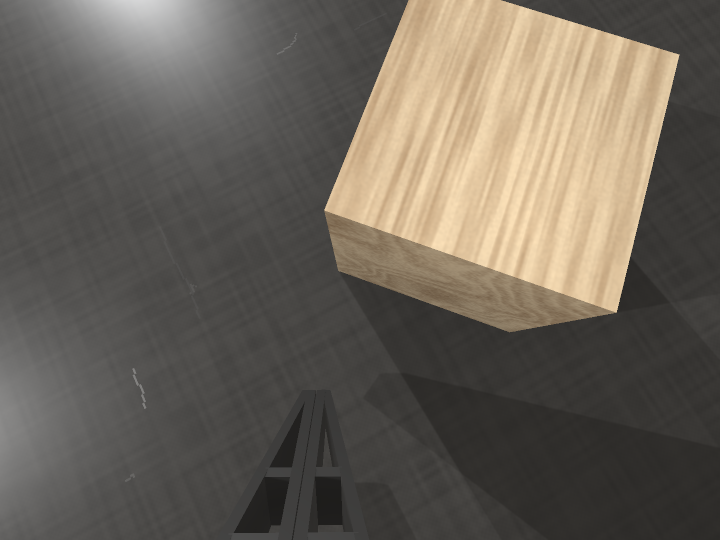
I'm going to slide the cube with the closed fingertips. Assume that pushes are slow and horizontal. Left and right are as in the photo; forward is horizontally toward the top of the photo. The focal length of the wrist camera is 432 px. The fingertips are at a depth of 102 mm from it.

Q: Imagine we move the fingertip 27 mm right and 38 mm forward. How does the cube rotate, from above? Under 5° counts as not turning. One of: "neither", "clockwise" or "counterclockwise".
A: neither

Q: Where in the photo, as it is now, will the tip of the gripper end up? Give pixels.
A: (427, 246)

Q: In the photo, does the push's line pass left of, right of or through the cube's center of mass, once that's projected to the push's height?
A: Through it
